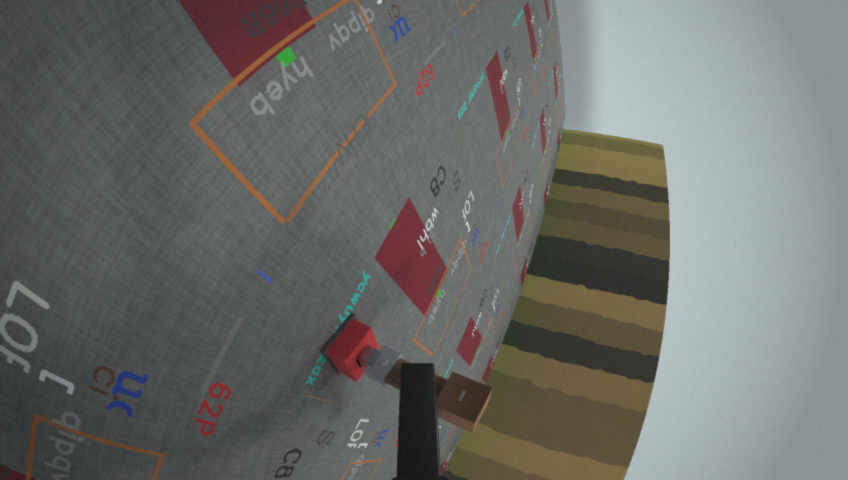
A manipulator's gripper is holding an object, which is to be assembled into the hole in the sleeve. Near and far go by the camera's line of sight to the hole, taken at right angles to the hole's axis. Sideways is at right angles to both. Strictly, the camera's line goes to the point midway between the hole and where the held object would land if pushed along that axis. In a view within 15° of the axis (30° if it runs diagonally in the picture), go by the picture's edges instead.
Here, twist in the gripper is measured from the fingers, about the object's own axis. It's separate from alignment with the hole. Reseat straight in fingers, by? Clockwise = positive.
+16°
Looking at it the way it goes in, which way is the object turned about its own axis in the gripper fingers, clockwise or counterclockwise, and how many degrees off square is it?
16° counterclockwise
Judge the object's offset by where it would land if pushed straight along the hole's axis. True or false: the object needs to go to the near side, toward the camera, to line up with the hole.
False
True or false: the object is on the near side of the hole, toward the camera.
True
